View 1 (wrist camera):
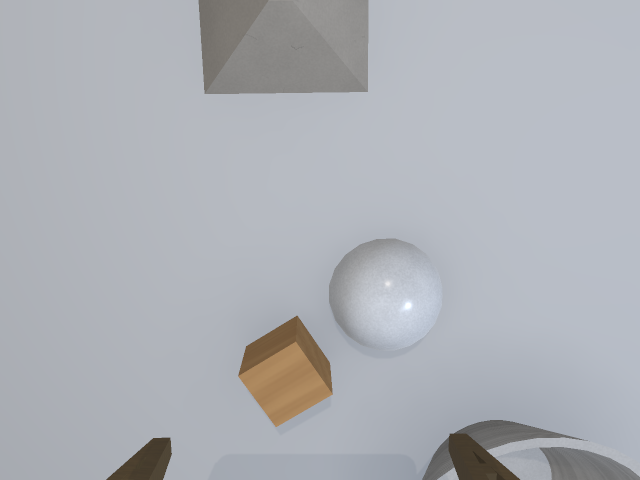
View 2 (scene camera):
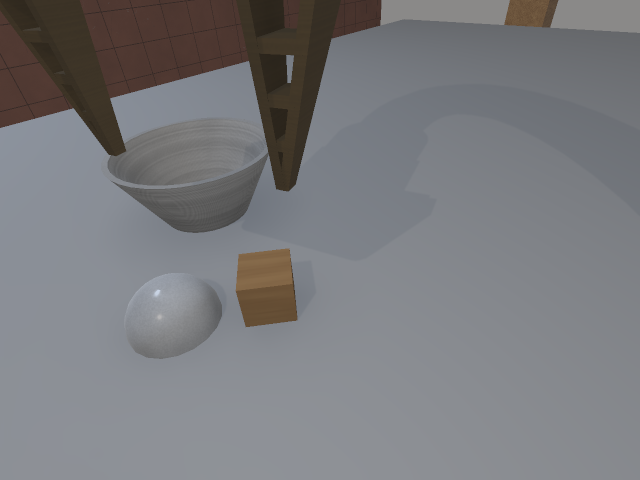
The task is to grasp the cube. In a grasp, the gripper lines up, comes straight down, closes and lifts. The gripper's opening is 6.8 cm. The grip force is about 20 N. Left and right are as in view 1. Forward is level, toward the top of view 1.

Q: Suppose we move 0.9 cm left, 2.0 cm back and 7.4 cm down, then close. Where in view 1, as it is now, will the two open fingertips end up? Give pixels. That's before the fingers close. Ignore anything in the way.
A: (200, 373) and (373, 371)

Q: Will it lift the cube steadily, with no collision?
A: Yes

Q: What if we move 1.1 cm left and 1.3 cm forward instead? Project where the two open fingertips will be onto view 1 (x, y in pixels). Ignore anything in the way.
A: (120, 398) and (406, 394)
